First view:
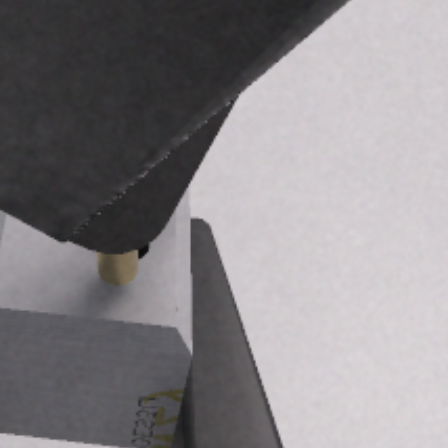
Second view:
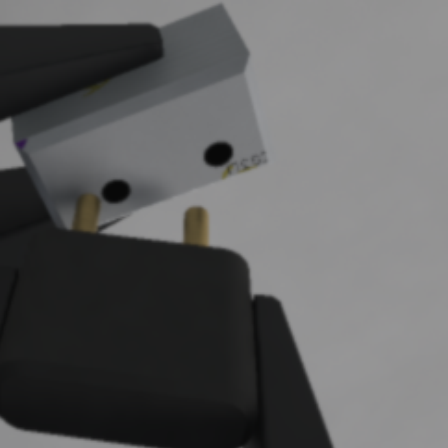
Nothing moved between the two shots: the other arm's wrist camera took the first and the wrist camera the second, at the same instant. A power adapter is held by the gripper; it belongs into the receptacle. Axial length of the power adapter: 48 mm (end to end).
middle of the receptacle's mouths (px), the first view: (129, 185)
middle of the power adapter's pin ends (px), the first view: (156, 204)
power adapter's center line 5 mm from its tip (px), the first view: (155, 178)
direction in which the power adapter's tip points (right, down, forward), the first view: [0.12, 0.61, 0.78]
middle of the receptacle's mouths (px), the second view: (166, 173)
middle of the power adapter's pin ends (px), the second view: (142, 208)
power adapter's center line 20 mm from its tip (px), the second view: (134, 281)
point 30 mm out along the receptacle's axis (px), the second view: (204, 290)
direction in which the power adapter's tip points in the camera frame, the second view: [0.13, -0.63, 0.77]
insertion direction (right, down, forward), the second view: [-0.10, -0.66, 0.75]
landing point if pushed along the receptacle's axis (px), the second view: (139, 197)
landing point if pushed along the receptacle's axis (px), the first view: (152, 223)
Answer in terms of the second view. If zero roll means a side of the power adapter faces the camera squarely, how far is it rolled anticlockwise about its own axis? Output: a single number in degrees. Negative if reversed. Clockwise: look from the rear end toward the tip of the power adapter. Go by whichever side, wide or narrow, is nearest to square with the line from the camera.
-1
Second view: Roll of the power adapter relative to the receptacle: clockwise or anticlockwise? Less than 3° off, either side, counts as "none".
clockwise
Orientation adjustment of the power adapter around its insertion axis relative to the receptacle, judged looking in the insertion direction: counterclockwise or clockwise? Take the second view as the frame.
counterclockwise
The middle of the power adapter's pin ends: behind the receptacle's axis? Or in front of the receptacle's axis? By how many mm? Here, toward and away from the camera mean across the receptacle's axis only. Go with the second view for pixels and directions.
3.4 mm behind
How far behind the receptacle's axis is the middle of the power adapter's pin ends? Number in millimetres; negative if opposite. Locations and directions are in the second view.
+3.4
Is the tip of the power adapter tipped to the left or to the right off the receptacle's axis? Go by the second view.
right
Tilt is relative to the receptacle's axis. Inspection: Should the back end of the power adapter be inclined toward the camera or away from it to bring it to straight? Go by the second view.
The back end should be inclined 6° away from the camera.
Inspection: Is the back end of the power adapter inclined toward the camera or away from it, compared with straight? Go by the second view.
The back end is inclined 6° toward the camera.
